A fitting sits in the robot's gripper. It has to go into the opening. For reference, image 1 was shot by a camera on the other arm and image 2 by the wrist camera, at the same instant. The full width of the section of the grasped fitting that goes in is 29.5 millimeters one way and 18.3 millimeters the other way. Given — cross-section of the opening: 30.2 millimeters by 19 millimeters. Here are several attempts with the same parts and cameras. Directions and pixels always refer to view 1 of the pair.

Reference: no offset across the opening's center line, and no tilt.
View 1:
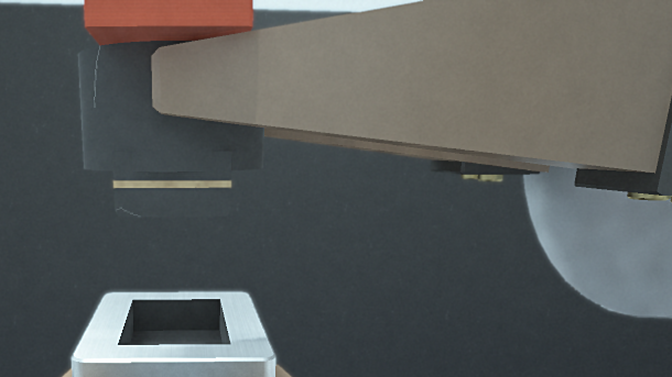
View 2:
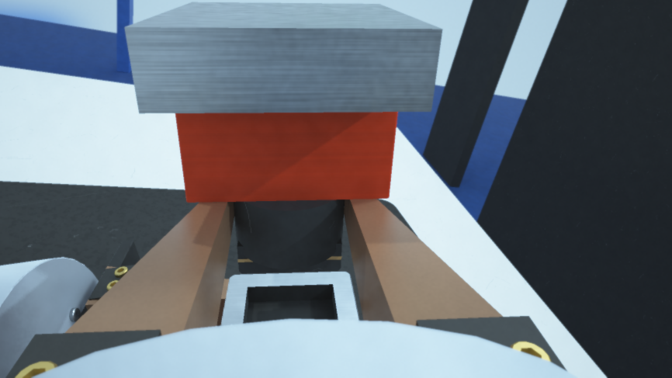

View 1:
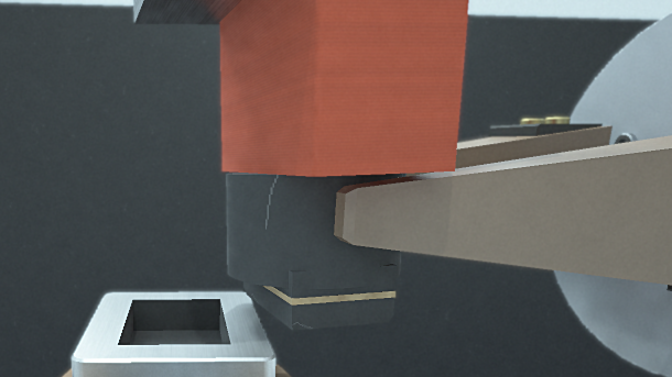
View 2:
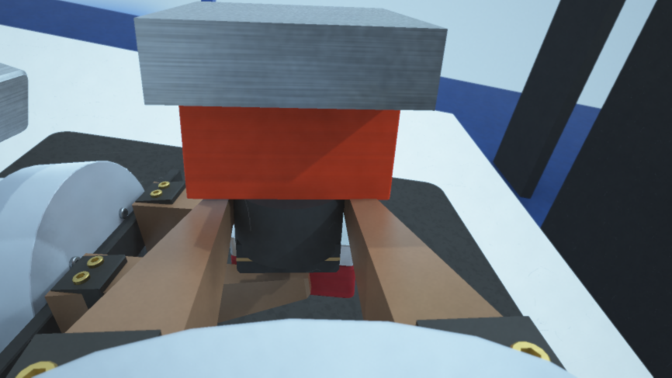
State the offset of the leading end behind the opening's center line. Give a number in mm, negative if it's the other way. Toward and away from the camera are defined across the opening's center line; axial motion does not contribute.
3.3
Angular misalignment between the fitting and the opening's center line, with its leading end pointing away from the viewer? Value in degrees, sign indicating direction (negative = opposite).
-1
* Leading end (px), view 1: (310, 307)
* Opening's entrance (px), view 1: (175, 319)

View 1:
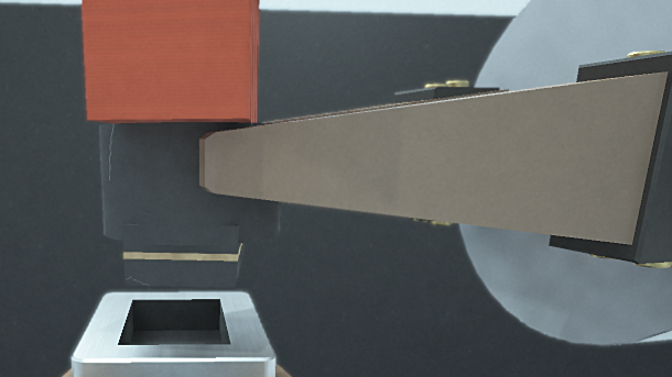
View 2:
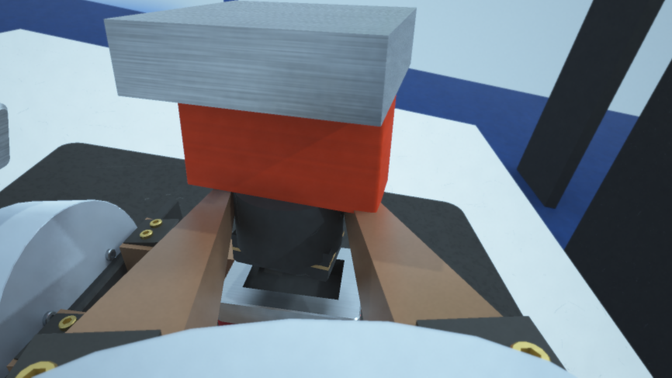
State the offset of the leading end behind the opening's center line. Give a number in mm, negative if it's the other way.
-1.2
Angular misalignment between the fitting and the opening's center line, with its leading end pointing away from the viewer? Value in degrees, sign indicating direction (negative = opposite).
0
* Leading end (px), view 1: (191, 269)
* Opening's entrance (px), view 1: (175, 319)

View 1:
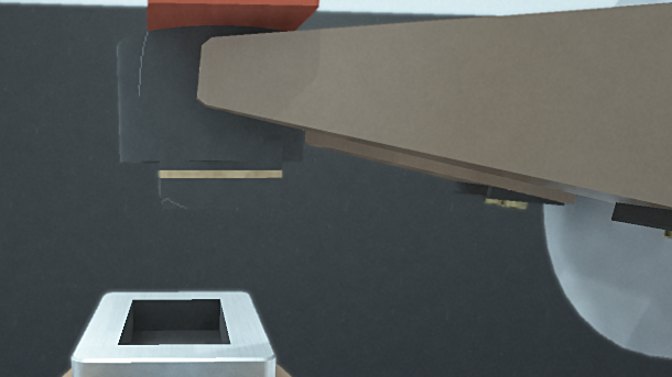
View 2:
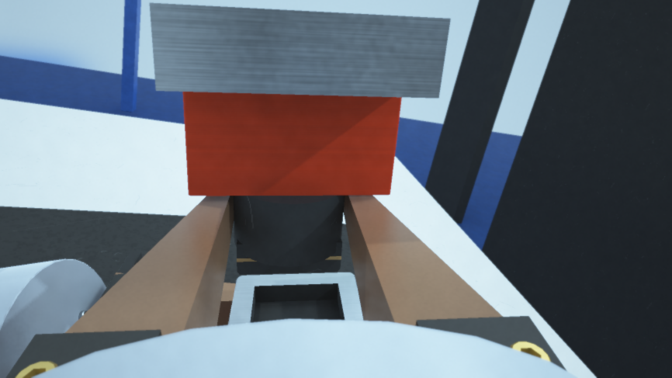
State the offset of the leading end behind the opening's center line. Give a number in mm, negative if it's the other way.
-2.9
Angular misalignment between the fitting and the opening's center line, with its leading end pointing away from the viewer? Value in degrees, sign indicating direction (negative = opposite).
-2
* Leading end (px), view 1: (211, 203)
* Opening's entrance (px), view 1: (175, 319)

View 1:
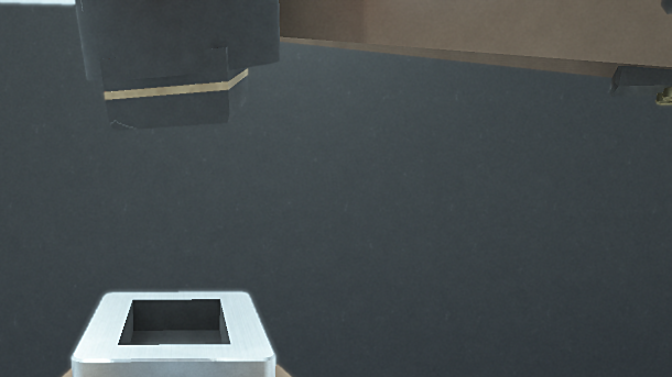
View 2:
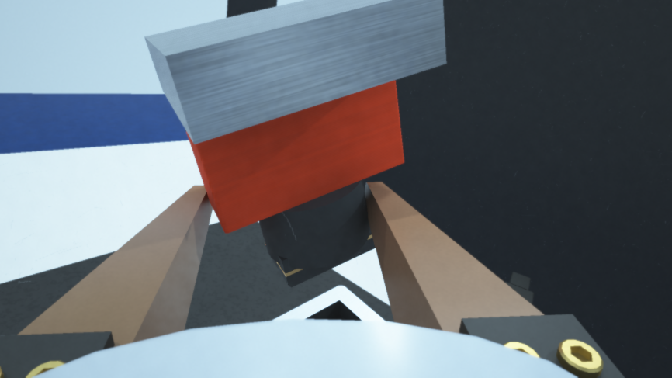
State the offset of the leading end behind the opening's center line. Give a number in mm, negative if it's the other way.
-2.7
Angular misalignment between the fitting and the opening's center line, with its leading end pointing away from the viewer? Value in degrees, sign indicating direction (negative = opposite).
9
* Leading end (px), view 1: (187, 114)
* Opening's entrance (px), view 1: (175, 319)
